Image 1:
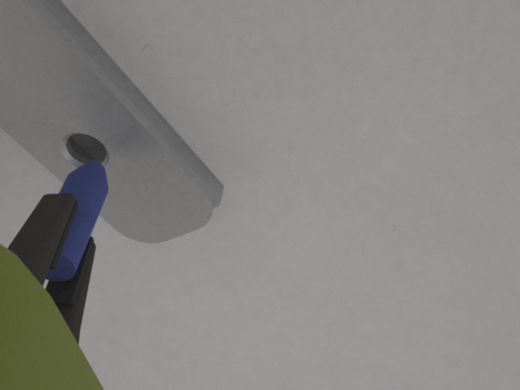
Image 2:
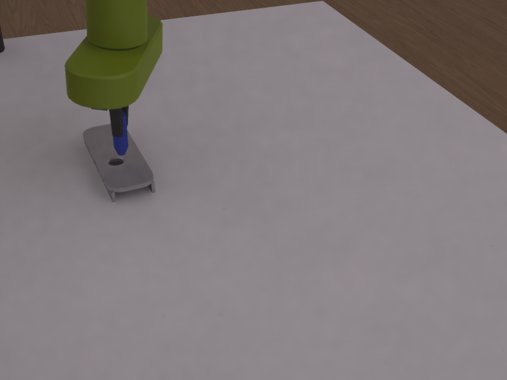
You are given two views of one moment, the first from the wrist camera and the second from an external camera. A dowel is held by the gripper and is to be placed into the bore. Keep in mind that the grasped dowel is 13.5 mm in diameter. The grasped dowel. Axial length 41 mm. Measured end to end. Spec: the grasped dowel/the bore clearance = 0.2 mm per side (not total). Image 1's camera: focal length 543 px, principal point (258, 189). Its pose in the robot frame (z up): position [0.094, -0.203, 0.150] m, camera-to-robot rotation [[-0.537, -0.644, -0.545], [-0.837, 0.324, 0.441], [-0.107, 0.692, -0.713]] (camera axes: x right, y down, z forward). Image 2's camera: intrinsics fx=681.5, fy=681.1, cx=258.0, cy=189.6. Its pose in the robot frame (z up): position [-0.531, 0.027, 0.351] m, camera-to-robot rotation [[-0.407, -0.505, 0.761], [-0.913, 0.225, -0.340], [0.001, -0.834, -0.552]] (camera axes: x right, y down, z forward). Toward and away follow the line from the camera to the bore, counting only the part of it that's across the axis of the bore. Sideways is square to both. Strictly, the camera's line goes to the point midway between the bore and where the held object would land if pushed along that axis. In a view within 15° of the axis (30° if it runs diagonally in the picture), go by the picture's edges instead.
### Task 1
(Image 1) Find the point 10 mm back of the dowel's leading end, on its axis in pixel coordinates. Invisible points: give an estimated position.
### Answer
(85, 189)
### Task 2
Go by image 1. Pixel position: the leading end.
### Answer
(94, 169)
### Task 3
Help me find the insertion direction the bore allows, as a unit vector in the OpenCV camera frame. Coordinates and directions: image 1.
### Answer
[0.11, -0.69, 0.71]
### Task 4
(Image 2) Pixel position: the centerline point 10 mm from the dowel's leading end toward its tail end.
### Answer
(120, 144)
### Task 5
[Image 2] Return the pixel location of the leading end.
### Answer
(121, 153)
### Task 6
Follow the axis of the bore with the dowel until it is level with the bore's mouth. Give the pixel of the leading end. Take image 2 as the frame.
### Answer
(122, 161)
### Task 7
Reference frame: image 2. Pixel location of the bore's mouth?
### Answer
(116, 160)
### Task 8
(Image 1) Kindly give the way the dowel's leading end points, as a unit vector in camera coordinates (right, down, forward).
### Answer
[0.07, -0.67, 0.74]
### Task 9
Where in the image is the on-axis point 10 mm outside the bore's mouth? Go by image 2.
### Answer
(114, 151)
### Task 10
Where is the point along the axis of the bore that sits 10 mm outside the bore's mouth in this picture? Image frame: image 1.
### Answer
(74, 172)
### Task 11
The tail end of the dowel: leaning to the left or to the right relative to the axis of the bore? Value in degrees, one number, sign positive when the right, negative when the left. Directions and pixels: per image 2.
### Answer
3
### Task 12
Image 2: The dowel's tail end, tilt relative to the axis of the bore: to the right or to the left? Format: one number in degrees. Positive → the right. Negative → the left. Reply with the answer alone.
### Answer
3
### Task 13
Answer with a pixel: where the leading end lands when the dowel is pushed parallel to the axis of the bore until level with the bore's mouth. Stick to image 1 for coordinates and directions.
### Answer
(102, 153)
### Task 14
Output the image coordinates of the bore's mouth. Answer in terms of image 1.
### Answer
(84, 152)
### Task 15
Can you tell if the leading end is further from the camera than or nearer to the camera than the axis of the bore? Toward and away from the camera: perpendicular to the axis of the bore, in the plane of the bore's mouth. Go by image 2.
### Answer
Nearer
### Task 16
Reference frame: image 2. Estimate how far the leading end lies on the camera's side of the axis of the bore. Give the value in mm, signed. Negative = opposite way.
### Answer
2.1
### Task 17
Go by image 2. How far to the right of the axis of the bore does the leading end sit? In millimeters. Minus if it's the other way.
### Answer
6.0
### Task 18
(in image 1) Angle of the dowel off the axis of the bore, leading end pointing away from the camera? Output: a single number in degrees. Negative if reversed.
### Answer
3
